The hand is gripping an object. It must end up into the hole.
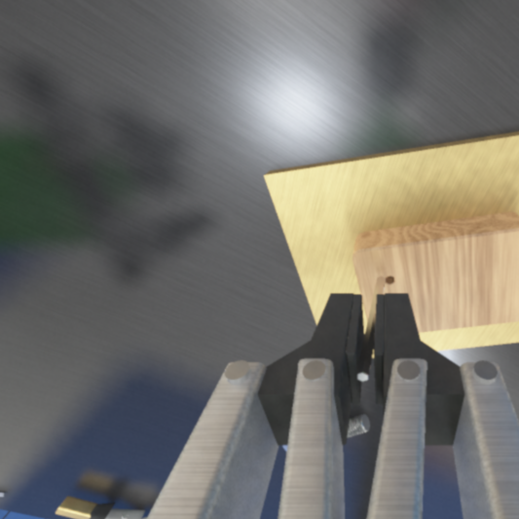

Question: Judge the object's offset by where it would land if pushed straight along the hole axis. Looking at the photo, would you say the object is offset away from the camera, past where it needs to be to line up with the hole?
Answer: No

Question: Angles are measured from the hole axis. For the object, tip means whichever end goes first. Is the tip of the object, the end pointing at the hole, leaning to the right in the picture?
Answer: Yes

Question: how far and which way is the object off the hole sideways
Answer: 3.1 mm left

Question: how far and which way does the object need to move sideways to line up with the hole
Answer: 3.1 mm right
